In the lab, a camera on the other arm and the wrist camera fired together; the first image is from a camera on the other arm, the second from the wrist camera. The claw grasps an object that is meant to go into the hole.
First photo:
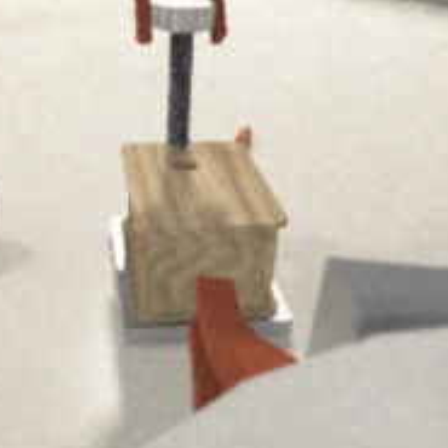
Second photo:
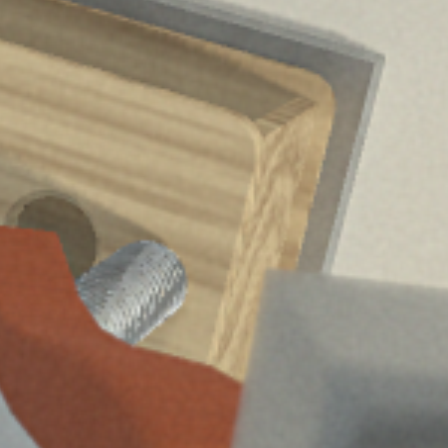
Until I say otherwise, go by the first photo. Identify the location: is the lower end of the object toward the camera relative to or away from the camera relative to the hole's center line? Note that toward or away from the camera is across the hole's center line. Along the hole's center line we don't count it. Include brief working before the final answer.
The first photo: leading end at (177, 145), hole at (184, 163)
The second photo: leading end at (150, 278), hole at (51, 243)
Let g be the gap along the axis, d the offset away from the first photo's camera, and s the offset to the right in the first photo
s ≈ -2.9 mm
In the first photo it looks 6.9 mm out along the axis: 0.92 g + 0.39 d = 6.9
In the second photo it looks 9.6 mm across the axis (down is positive): 0.82 d + 0.57 s = 9.6
Solving: g = 1.7 mm, d = 13.7 mm
Final answer: Away

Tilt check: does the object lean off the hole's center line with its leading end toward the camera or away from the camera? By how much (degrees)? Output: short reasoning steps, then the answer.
If it were straight, the object would be seen about 69° from end-on
It's seen about 69° from end-on
Its tail end leans 69 - 69 = 0°
Final answer: 0°
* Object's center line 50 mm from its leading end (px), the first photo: (182, 19)
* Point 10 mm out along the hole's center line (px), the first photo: (185, 138)
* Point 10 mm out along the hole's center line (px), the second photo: (17, 262)
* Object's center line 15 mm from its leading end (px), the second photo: (103, 312)
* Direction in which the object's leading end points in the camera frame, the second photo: [0.47, -0.11, 0.88]
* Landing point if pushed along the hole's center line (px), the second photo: (155, 274)
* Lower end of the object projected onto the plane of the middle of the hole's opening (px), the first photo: (177, 149)

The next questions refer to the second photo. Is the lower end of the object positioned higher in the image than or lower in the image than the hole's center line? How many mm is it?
Lower, 2.2 mm

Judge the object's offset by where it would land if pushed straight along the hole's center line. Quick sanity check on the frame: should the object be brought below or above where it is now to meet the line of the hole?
Above
